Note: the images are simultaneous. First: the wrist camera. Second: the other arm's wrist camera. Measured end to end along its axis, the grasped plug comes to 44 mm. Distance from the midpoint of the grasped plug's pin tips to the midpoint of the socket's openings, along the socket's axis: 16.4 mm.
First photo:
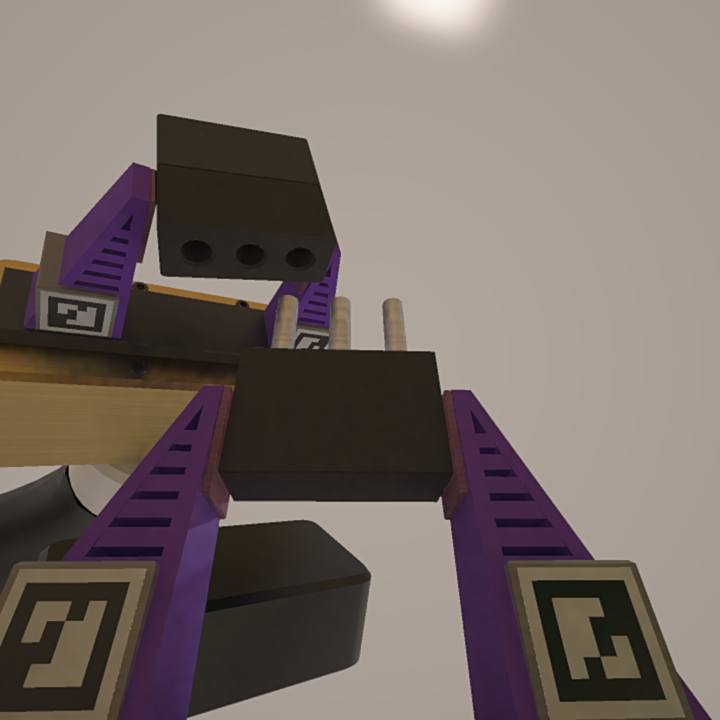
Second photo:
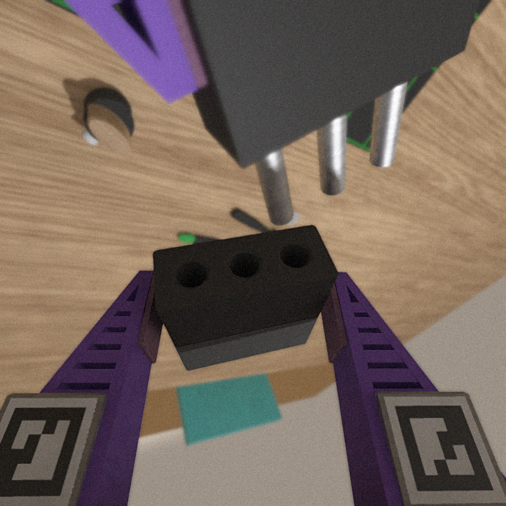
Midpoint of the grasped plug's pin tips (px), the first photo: [340, 303]
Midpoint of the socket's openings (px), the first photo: [250, 256]
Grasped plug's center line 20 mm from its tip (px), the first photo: [339, 373]
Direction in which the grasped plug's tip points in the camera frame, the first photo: [-0.01, -0.79, 0.62]
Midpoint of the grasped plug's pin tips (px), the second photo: [332, 187]
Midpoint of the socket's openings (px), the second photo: [244, 263]
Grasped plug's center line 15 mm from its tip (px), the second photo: [331, 116]
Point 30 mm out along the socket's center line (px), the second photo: [246, 145]
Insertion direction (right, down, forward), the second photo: [-0.03, 0.60, 0.80]
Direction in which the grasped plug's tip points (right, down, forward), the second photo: [0.22, 0.58, 0.78]
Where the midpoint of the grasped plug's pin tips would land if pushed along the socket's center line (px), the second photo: [316, 240]
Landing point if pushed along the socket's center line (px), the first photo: [326, 252]

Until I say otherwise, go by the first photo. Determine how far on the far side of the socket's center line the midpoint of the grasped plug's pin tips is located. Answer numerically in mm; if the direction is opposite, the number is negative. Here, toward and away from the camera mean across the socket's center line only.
3.2

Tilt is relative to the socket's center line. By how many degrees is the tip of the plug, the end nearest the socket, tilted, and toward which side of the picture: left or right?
13° to the right

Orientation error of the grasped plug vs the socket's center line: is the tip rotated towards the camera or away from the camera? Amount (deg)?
8° away

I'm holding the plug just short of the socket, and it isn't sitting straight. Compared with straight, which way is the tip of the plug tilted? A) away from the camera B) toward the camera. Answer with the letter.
A

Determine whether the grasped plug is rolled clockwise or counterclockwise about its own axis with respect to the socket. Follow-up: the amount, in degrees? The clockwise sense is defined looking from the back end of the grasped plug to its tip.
15° counterclockwise

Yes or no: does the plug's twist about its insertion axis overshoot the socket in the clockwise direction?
No

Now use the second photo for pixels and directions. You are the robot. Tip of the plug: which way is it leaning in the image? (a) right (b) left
a

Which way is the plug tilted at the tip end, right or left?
Right

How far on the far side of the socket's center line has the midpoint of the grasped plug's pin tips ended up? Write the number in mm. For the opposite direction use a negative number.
10.3

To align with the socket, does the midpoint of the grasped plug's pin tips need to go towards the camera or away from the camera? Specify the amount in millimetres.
10.3 mm towards
